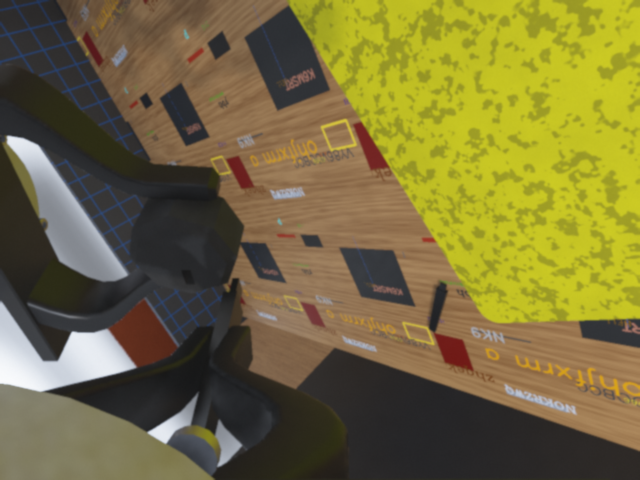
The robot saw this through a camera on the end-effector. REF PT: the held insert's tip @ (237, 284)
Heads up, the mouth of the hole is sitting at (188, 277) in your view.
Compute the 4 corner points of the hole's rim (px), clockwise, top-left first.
(180, 270), (190, 270), (195, 284), (186, 284)
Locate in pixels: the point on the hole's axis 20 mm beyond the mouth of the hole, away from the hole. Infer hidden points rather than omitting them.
(168, 336)
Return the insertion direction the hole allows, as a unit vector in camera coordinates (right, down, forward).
[0.01, -0.68, 0.73]
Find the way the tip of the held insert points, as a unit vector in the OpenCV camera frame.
[0.02, -0.65, 0.76]
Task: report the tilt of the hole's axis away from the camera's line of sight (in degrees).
51°
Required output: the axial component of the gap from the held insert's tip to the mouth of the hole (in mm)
0.2 mm
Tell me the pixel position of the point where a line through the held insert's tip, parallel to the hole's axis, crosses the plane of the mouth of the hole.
(237, 283)
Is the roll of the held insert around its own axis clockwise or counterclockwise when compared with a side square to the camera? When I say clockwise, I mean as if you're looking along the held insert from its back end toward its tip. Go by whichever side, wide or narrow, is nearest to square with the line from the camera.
counterclockwise
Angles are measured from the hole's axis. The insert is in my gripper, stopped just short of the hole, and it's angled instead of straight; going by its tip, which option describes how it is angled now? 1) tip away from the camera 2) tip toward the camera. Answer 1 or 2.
1
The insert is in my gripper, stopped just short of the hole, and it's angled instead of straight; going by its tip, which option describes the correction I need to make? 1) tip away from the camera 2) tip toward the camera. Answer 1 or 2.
2
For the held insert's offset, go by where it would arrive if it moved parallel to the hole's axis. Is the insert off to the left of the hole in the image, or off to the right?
It's off to the right.
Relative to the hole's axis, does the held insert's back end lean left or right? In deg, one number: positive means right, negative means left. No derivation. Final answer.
-1
